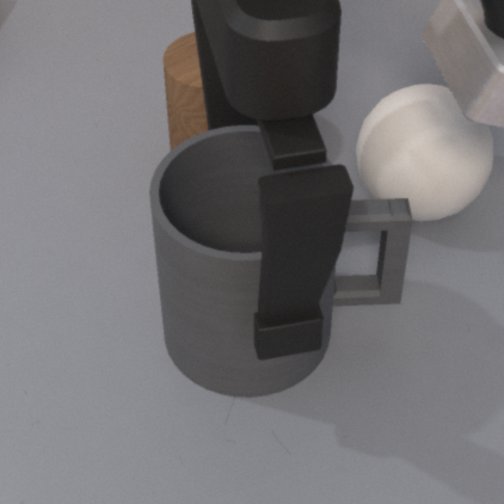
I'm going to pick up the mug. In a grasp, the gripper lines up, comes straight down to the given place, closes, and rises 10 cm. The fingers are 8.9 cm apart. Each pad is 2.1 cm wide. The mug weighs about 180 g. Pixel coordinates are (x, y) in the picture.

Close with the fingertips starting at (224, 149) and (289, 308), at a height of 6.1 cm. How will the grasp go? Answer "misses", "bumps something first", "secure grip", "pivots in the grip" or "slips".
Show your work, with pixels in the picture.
Way in: clear.
The fingers overlap it by 2.3 cm from their tips.
Width at the pads: 7.0 cm
Once gripped, the pads press on it head-on.
Weight: about 180 g
Center of mass: (261, 272), 0.2 cm horizontally from the middle of where it's gripped
The pads can hold that.
Answer: secure grip
